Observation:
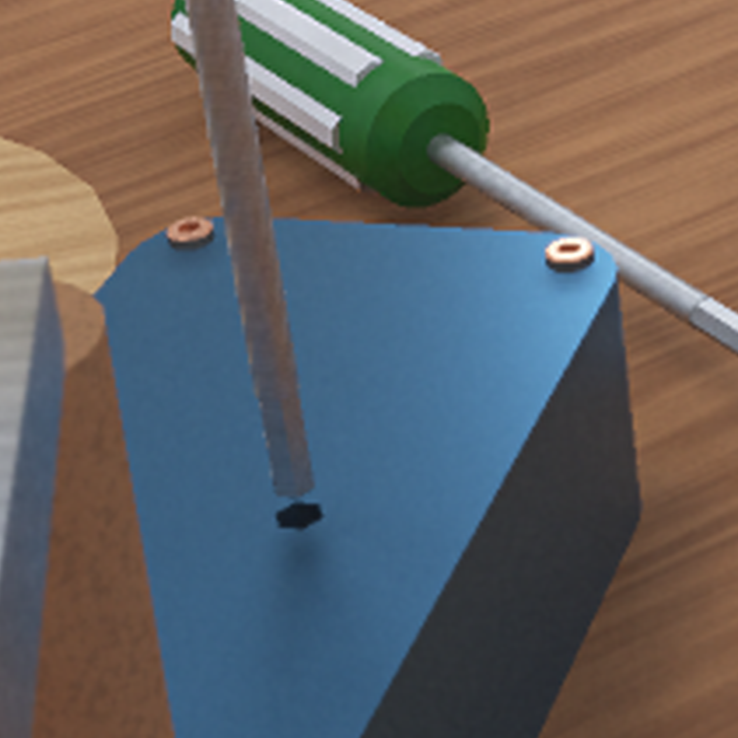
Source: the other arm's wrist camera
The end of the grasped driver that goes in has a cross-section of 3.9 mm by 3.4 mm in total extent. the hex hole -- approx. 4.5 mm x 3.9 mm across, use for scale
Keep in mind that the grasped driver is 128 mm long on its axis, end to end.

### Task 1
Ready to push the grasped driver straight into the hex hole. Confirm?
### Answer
Yes. It's lined up and straight, so guide it straight in.

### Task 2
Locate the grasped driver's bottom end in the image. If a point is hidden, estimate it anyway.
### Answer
[294, 488]

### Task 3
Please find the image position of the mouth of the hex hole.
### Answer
[299, 515]

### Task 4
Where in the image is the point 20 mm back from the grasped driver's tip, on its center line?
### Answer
[259, 285]

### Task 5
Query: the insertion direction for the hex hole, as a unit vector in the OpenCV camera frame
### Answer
[0.10, 0.88, 0.47]

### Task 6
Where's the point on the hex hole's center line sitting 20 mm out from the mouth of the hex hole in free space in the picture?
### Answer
[264, 315]

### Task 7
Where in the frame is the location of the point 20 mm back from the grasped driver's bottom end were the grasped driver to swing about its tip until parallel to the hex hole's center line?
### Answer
[259, 285]

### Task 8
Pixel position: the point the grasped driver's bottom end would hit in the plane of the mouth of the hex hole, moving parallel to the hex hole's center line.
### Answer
[299, 515]
